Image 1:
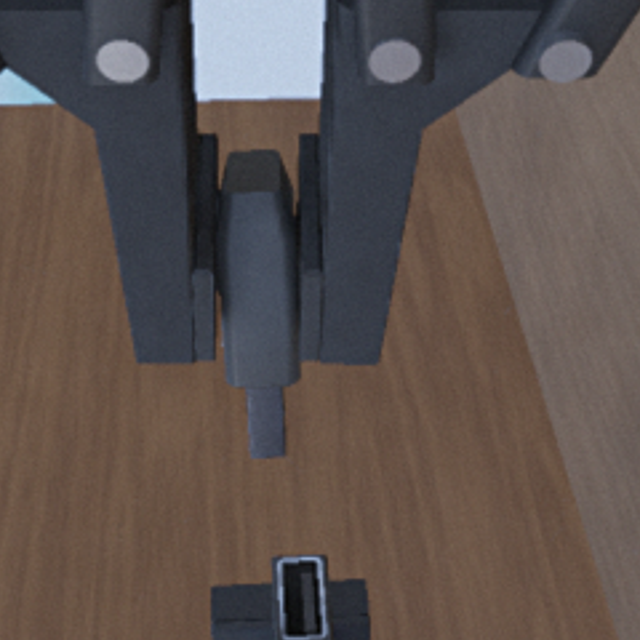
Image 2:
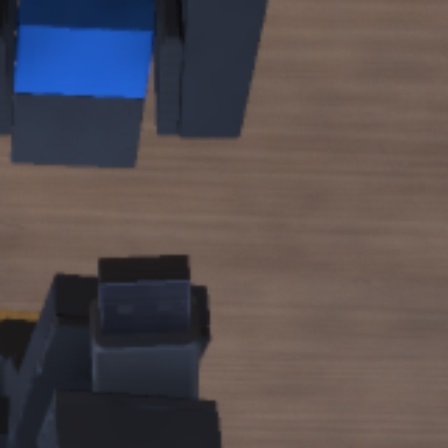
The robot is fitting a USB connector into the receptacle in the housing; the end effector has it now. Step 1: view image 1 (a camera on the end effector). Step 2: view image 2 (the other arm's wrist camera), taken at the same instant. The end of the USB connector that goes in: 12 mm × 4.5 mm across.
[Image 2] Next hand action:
Swing the USB connector's tail end 6 degrees left, pivoting on its tip. Shift the USB connector 10.9 mm left and 1.9 mm away from the camera. Then slide it straight in.
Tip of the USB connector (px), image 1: (268, 428)
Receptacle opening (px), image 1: (301, 597)
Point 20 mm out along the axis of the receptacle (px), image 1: (297, 494)
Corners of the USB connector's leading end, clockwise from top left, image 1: (251, 400), (285, 399), (286, 458), (250, 460)
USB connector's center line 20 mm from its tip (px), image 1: (260, 299)
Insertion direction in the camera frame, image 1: [0.05, 0.77, 0.63]
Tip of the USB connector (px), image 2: (144, 269)
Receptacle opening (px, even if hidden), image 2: (73, 143)
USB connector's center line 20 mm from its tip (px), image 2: (144, 352)
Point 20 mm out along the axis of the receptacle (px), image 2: (63, 241)
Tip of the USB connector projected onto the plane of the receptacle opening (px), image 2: (160, 167)
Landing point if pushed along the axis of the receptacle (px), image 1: (274, 537)
